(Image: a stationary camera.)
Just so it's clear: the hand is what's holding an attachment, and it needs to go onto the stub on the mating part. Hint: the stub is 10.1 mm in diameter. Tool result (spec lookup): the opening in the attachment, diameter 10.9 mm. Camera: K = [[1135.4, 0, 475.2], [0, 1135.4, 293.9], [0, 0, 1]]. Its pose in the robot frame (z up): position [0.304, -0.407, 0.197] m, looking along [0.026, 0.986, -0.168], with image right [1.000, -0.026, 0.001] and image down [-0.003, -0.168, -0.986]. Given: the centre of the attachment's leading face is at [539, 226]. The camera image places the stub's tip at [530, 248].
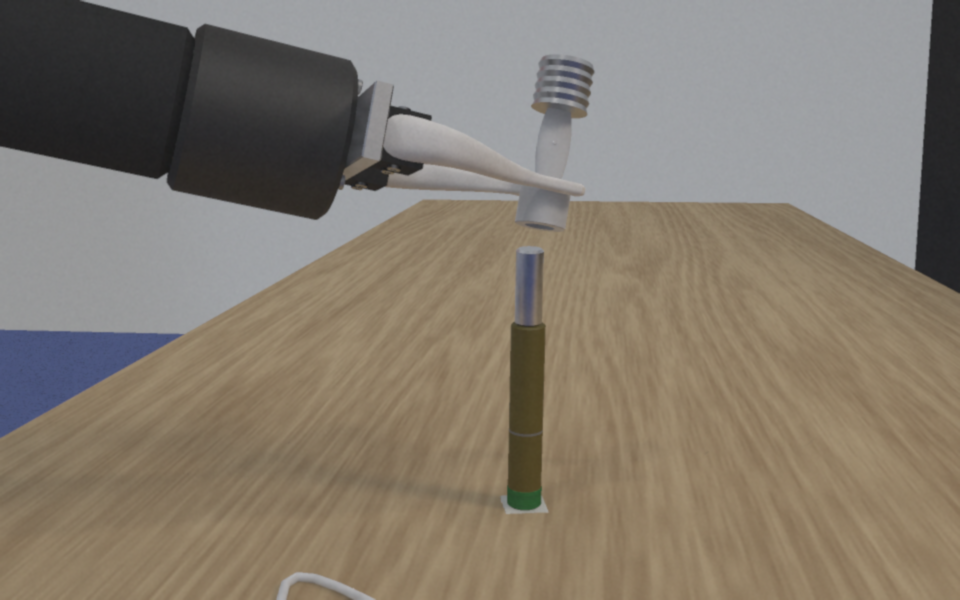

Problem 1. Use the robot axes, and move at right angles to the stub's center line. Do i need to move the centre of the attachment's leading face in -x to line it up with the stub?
Yes

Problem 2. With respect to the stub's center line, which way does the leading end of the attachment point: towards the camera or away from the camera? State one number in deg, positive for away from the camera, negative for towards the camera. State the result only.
-19

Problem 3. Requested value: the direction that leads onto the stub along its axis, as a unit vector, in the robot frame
[-0.01, 0.08, -1.00]

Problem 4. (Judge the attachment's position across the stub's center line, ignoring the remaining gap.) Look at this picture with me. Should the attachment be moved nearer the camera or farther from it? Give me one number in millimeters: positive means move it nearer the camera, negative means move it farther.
+2.9 mm

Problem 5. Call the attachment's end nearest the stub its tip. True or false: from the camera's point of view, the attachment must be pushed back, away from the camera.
False

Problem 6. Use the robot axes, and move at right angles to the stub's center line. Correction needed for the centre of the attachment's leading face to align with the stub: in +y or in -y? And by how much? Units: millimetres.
-y, 2.6 mm

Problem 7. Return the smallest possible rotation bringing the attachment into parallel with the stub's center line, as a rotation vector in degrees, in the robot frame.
[18, -10, -1]

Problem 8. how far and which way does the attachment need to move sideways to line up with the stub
3.3 mm left

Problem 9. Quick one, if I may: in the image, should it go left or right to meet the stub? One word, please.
left

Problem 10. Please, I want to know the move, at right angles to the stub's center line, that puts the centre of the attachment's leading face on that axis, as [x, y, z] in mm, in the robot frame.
[-3.5, -2.6, -0.2]

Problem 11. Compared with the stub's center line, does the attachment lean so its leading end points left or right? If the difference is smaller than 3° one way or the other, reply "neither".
Left

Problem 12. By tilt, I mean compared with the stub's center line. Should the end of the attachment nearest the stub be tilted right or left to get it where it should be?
right

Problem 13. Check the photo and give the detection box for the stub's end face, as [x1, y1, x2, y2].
[518, 246, 541, 251]

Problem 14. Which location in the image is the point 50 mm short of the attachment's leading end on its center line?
[562, 91]

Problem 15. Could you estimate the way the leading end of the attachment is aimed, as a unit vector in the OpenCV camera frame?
[-0.17, 0.98, -0.07]

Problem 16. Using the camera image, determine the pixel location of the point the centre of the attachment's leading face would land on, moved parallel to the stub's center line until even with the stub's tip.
[539, 247]

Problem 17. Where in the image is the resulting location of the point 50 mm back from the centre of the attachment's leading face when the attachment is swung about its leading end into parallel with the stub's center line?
[543, 85]

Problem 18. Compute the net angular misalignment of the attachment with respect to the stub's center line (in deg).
21°
